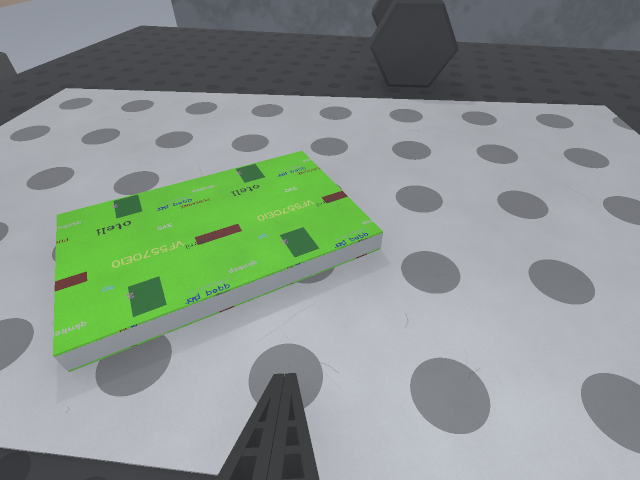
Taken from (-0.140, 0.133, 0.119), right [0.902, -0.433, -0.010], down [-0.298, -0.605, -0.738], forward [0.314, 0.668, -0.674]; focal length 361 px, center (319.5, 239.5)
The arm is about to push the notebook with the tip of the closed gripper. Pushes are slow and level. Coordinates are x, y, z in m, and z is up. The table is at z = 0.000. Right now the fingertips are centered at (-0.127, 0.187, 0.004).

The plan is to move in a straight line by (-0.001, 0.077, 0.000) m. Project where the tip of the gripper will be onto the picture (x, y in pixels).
(221, 245)

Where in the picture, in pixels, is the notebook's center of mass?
(216, 231)

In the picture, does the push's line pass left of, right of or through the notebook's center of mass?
Through it

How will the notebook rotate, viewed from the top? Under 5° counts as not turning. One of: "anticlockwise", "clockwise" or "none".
none
